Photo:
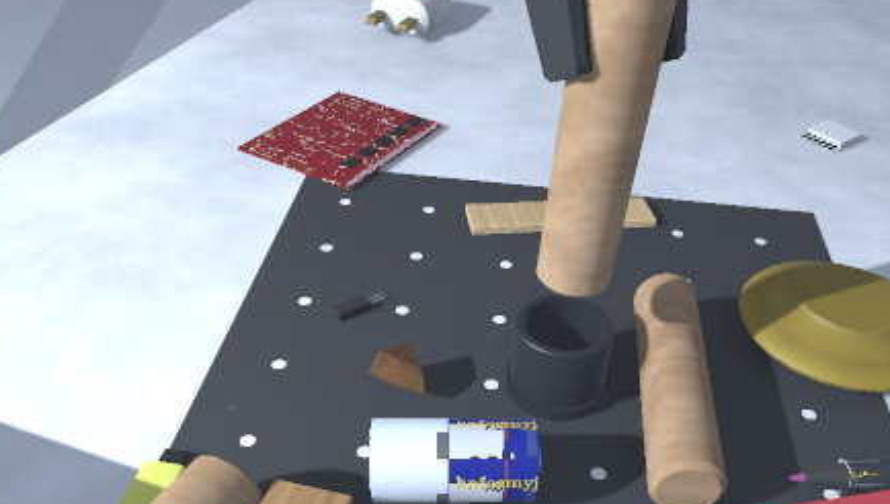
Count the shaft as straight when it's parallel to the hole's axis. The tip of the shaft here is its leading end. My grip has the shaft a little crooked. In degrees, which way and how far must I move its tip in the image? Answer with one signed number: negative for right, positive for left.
-2°
